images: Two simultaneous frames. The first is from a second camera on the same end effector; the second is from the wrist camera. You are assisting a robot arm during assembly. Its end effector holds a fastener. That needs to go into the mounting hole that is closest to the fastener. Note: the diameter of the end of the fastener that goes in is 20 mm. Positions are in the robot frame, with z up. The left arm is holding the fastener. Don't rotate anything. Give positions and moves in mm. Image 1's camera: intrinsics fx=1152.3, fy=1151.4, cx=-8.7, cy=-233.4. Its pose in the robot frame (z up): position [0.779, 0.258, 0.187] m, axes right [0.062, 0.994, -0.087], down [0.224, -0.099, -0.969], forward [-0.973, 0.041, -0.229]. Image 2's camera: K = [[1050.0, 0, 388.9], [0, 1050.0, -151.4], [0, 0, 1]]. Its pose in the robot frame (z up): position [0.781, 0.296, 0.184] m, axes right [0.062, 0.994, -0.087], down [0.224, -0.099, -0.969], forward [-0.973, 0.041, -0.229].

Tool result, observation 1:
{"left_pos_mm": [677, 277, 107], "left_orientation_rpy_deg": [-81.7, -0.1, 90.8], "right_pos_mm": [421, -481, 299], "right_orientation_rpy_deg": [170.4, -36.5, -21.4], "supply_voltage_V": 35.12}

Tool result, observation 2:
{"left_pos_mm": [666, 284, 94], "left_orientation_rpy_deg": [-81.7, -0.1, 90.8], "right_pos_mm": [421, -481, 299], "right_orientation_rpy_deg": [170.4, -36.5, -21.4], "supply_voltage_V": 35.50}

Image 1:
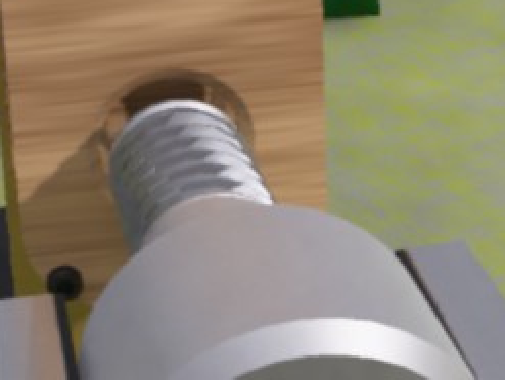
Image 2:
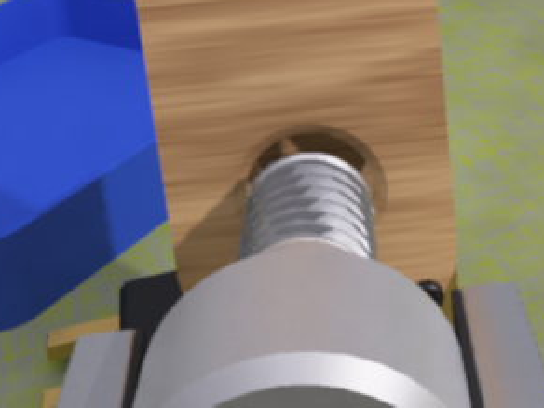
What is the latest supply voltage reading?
35.50 V

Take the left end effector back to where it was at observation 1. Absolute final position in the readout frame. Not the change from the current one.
[677, 277, 107]

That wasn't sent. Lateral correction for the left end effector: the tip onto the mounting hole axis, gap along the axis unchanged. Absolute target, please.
[666, 284, 94]
